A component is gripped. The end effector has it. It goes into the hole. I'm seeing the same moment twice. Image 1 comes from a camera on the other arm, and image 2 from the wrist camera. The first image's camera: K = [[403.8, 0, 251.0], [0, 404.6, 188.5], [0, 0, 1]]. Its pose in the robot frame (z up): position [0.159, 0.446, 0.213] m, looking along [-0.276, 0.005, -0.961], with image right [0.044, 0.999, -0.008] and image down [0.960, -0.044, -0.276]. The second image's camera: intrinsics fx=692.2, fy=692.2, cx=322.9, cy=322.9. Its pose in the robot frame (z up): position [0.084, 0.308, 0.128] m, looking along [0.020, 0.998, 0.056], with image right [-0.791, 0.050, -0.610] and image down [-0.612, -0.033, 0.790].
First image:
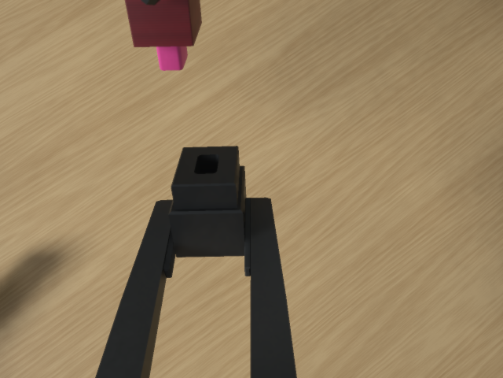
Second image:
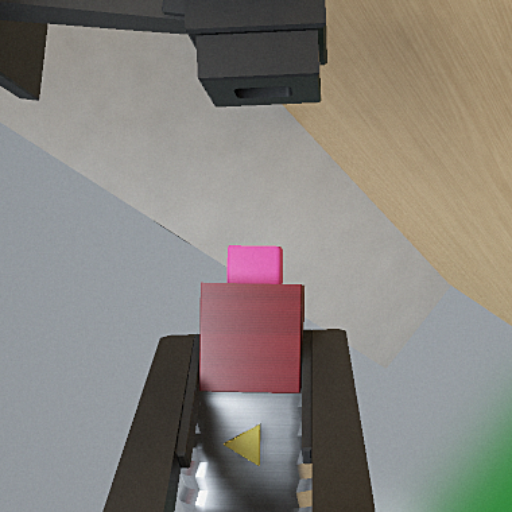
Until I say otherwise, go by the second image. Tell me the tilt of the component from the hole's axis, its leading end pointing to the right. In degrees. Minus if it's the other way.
3
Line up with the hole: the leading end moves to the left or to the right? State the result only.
right
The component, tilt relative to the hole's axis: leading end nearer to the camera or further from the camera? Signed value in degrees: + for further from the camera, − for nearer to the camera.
-1
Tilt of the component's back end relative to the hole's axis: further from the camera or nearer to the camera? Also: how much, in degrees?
further, 1°
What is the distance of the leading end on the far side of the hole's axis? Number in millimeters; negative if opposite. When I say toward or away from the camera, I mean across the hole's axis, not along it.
-4.4
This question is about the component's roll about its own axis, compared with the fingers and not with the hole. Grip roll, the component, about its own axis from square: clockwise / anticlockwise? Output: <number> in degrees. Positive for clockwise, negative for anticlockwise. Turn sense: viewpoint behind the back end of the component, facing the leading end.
0
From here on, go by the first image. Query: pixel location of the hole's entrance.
(207, 163)
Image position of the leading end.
(174, 63)
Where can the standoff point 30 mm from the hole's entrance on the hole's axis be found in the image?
(194, 52)
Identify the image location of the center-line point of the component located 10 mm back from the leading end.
(168, 17)
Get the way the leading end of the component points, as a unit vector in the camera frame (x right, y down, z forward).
[0.02, 0.79, 0.61]
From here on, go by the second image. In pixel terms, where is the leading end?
(255, 246)
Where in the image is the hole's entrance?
(263, 92)
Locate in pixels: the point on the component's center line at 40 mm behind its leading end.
(252, 469)
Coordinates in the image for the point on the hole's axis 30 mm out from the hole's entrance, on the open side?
(270, 257)
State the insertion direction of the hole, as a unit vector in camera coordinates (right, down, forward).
[-0.04, -1.00, -0.03]
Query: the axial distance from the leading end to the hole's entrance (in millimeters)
28.4 mm
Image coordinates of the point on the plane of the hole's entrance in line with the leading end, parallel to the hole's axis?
(248, 85)
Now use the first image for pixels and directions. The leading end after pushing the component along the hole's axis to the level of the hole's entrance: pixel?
(189, 168)
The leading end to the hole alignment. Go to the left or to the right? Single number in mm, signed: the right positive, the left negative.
5.0
